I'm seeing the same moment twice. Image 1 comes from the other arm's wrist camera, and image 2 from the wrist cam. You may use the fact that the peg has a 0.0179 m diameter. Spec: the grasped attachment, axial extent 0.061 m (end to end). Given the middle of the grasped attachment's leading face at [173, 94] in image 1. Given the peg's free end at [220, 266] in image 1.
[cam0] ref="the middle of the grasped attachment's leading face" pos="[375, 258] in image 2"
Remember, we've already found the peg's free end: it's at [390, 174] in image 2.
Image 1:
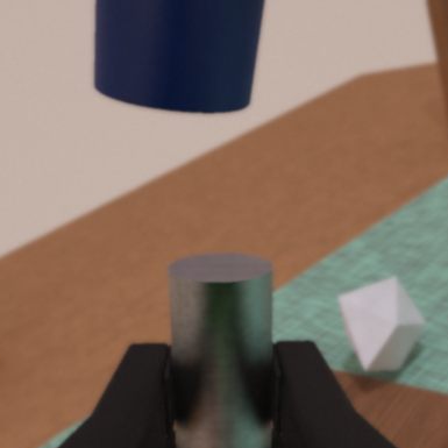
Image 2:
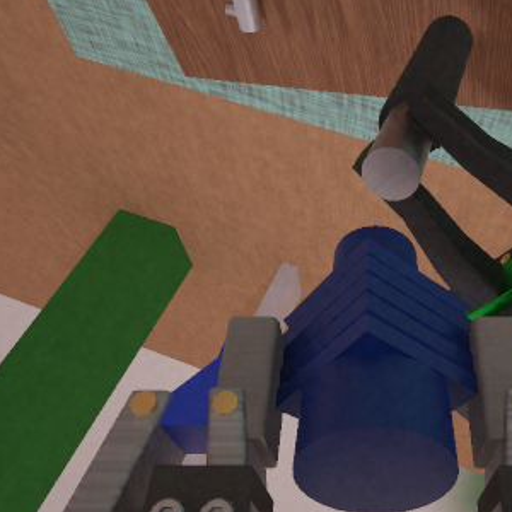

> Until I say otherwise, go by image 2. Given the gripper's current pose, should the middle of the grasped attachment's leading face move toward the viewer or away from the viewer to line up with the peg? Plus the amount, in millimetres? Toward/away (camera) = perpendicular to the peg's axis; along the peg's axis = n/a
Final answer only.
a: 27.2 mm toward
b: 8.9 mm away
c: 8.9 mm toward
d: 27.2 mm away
c

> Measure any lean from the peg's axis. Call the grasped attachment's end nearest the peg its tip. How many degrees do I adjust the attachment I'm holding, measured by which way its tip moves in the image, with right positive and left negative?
13°

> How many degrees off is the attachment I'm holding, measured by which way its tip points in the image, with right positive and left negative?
-13°
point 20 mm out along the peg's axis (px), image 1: [218, 145]
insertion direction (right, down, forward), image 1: [0.02, 0.95, 0.30]
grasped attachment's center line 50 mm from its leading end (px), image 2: [375, 420]
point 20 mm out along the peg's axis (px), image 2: [375, 210]
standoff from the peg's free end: 27.9 mm
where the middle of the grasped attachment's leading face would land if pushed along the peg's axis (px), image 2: [396, 204]
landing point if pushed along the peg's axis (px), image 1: [180, 281]

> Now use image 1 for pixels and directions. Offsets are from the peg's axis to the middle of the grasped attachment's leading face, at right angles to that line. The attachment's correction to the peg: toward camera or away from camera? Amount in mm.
Away from camera, 7.8 mm.

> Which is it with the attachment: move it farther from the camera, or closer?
Move it farther from the camera, 7.8 mm.

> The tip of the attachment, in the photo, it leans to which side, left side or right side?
left

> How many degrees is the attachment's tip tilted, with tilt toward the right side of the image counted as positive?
-8°
